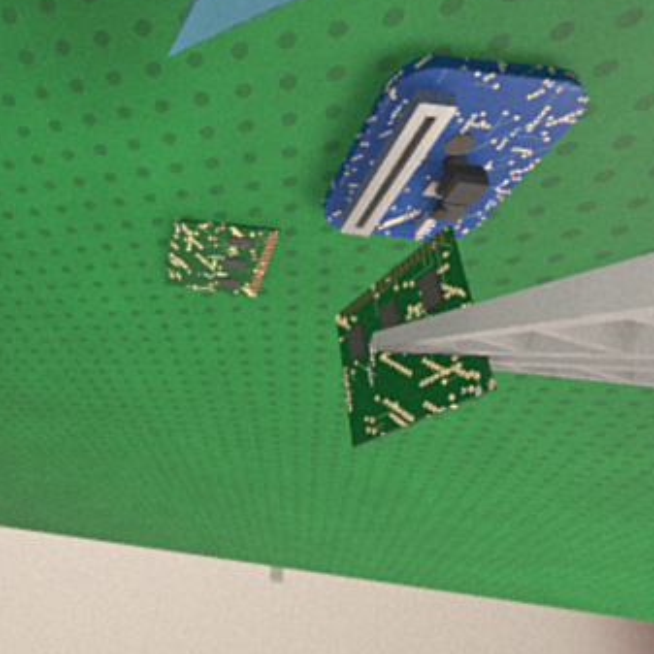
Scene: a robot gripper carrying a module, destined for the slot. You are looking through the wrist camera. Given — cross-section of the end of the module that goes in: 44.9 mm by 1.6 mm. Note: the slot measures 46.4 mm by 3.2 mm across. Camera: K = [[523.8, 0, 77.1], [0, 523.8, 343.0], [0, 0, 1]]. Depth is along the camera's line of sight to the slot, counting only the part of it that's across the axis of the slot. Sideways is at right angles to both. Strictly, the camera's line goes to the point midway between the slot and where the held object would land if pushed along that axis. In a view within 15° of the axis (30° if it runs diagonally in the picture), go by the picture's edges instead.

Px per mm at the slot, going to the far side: 2.3
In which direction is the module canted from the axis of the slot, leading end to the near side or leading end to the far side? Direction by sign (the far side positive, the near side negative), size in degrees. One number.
-5
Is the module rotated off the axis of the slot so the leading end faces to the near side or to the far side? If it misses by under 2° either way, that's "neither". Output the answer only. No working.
Near side
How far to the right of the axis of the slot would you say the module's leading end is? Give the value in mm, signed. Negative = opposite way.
-4.5
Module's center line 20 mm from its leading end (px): (397, 338)
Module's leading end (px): (385, 276)
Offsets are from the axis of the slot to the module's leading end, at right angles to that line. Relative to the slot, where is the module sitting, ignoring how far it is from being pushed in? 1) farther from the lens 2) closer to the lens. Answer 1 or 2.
2
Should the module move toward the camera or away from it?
away
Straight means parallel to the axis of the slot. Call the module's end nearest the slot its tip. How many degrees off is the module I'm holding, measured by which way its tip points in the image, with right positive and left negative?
-3°
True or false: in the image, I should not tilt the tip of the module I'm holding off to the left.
True
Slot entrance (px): (390, 178)
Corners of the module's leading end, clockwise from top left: (336, 314), (445, 225), (451, 226), (340, 315)
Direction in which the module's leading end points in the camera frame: [0.12, -0.88, 0.46]
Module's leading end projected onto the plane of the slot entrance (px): (373, 166)
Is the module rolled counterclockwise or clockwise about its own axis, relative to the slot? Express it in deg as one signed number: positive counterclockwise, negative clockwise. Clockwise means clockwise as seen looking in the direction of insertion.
-10
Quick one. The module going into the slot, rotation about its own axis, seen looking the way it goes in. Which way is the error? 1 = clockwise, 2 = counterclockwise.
1
